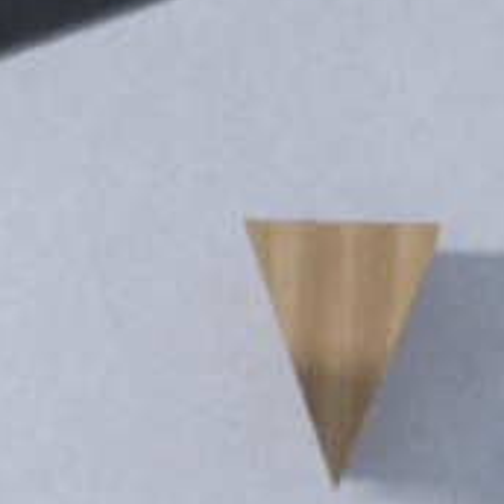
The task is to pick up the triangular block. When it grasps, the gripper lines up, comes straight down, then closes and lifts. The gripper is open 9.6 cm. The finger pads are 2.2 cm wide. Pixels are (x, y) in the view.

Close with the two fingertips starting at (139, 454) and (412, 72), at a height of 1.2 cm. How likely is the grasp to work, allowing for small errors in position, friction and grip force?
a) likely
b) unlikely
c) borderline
c
